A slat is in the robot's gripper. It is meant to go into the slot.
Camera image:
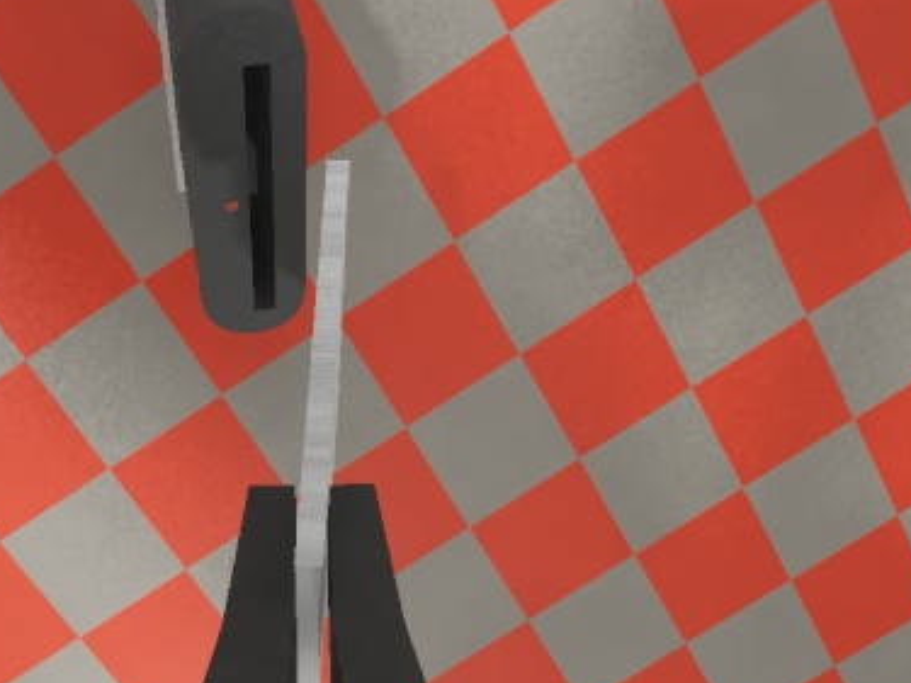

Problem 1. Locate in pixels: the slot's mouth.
[261, 201]

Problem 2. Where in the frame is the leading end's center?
[333, 282]

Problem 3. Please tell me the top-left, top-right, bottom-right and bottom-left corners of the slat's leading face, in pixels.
[327, 158], [349, 159], [339, 378], [322, 377]

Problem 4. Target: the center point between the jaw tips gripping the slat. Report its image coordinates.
[312, 534]

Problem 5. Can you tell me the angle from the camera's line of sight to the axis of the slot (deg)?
41°

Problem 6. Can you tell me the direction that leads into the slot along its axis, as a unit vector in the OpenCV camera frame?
[-0.14, -0.80, 0.59]

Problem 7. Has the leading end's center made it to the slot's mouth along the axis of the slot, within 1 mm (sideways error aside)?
No

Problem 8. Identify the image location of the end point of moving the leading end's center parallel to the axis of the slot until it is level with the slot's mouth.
[313, 199]

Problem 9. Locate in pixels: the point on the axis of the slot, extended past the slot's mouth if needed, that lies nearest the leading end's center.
[278, 284]

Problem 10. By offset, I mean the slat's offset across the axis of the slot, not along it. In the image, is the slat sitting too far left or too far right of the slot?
Right

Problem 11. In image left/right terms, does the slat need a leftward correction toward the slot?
Yes

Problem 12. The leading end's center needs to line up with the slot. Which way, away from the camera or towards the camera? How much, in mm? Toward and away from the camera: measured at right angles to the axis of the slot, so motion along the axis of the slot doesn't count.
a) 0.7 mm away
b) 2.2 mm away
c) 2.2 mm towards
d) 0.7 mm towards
c

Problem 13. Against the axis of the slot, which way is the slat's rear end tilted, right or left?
Left

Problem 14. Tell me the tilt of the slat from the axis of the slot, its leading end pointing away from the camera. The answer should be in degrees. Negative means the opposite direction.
-2

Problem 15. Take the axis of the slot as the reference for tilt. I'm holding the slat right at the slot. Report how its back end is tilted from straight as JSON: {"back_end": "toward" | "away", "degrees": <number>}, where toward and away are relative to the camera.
{"back_end": "away", "degrees": 2}

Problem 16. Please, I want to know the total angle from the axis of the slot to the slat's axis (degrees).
14°
